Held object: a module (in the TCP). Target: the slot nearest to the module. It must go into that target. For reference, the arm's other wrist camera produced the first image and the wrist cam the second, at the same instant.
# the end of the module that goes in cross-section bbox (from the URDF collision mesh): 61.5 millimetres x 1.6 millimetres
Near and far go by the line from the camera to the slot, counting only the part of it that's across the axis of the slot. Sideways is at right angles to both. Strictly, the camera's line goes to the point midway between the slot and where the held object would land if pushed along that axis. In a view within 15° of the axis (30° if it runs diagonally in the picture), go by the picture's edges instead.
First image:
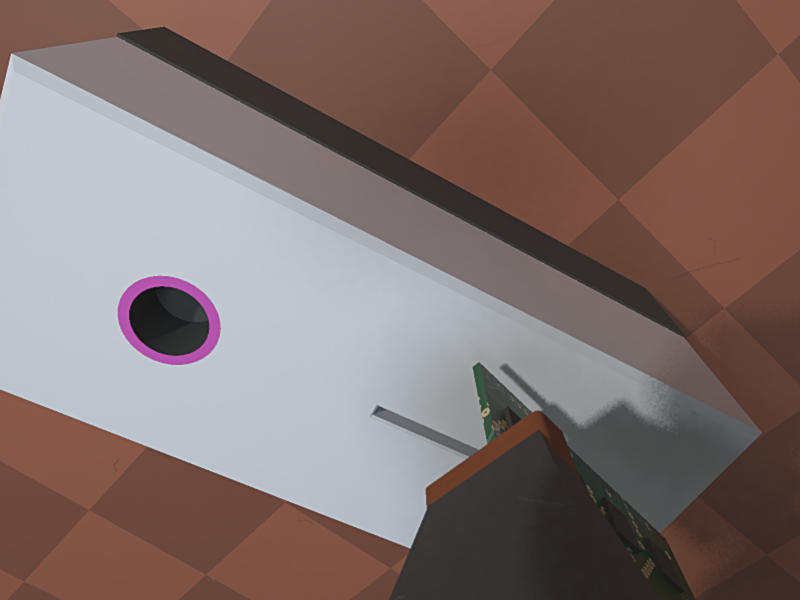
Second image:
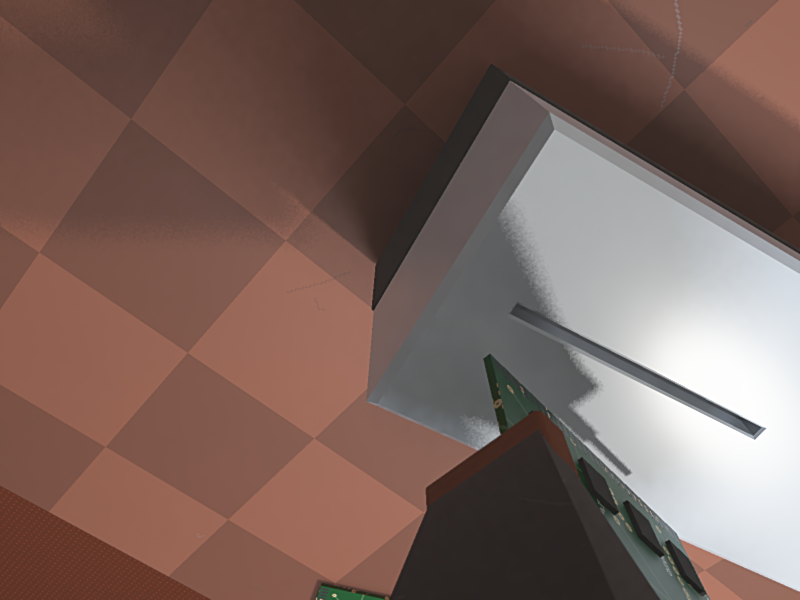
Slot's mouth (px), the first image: (501, 466)
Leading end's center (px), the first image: (576, 459)
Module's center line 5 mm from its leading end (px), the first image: (583, 477)
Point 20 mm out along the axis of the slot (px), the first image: (516, 538)
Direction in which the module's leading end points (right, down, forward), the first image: [0.00, -0.45, 0.89]
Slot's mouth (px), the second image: (642, 374)
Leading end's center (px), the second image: (587, 452)
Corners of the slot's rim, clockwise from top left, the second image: (517, 304), (763, 428), (754, 437), (510, 315)
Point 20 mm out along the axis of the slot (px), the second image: (683, 439)
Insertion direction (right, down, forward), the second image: [0.00, -0.45, 0.89]
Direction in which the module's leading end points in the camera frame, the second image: [0.00, -0.45, 0.89]
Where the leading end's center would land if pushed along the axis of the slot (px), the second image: (573, 419)
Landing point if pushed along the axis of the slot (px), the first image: (564, 425)

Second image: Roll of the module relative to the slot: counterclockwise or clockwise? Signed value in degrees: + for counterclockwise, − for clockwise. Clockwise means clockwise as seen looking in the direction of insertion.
-18

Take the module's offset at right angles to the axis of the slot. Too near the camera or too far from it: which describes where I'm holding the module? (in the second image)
Too far from it.

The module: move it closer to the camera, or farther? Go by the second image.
Closer

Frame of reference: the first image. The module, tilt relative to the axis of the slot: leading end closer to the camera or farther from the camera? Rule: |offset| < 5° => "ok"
ok

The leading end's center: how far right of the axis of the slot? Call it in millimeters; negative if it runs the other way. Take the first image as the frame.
15.5
